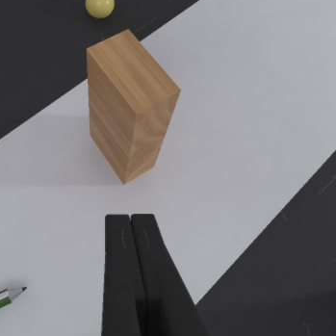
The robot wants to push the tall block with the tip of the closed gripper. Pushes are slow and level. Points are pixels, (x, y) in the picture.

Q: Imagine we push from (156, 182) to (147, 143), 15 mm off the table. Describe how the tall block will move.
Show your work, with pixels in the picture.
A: In the picture, it goes mostly up.
The center of mass is at (125, 117). Projected to the push's height, it's at (122, 143).
The push's line passes right of the center of mass.
Pushing up, right of the center of mass, turns it counterclockwise.
Answer: It slides, and turns counterclockwise by about 30° (seen from above).
